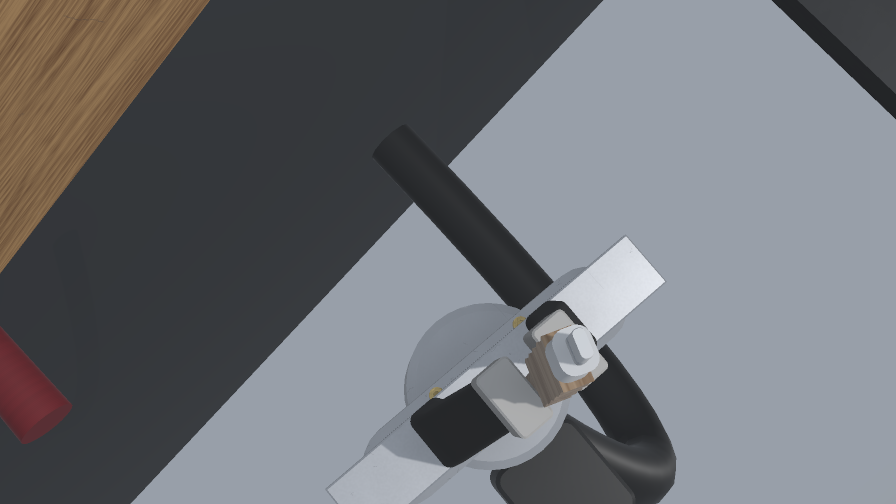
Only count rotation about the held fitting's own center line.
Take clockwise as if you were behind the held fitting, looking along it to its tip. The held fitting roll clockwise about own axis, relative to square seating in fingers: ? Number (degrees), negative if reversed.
-19
